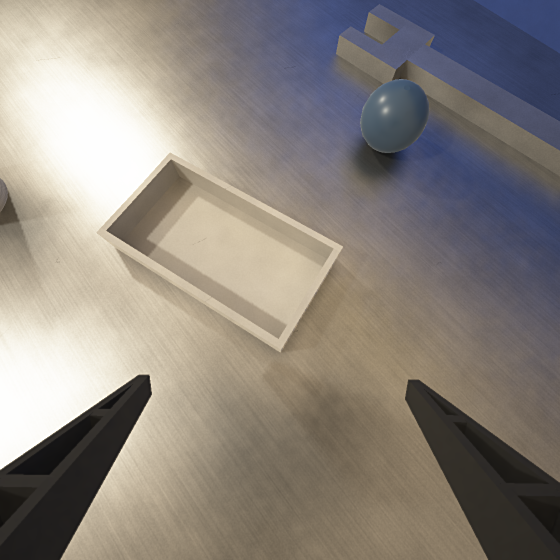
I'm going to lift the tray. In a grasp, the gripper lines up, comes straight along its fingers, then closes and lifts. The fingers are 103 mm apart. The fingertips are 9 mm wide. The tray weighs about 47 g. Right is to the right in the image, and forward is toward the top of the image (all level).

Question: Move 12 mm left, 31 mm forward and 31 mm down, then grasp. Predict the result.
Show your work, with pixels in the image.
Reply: Open fingertips: (161, 322) and (352, 325)
Their height above the table: 18 mm
Way in: clear.
The fingers overlap it by 6 mm from their tips.
They meet a corner or a slope.
That's too steep for friction to hold.
Answer: It slips out of the fingers as they lift.

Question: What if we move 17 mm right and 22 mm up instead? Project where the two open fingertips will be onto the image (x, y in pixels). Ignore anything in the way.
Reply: (175, 386) and (487, 392)

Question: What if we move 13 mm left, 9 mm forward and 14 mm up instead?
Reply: (103, 359) and (383, 365)
